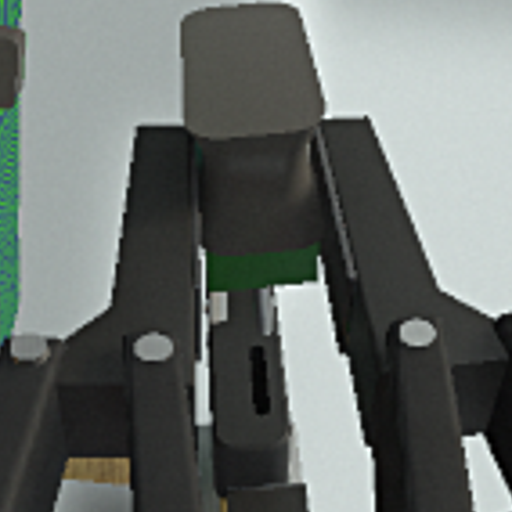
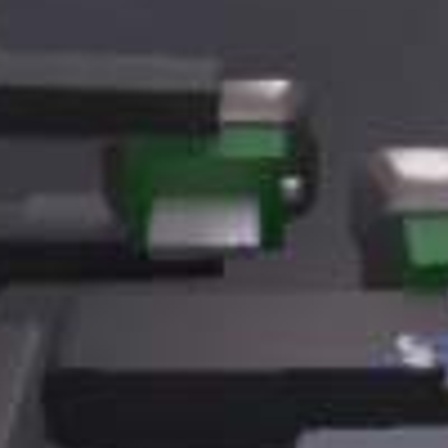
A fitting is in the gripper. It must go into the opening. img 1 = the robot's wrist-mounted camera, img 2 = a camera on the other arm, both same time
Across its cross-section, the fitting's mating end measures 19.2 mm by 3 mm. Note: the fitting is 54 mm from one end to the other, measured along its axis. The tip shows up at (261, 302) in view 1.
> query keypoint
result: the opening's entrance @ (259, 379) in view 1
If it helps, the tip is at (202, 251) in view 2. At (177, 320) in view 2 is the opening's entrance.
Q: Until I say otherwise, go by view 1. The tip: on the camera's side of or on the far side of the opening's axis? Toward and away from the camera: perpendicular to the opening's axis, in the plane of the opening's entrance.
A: far side
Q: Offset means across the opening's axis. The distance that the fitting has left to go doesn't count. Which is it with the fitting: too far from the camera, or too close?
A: Too far from the camera, 2.8 mm.
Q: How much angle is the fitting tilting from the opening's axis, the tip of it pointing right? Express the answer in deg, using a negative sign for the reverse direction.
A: 2
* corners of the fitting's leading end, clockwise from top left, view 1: (250, 271), (265, 270), (272, 334), (256, 335)
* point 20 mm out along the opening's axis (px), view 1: (260, 313)
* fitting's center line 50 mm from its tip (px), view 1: (248, 84)
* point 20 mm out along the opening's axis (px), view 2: (185, 253)
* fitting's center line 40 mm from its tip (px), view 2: (211, 156)
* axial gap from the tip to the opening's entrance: 20.3 mm
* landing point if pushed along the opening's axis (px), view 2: (196, 318)
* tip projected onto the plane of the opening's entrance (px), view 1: (260, 369)
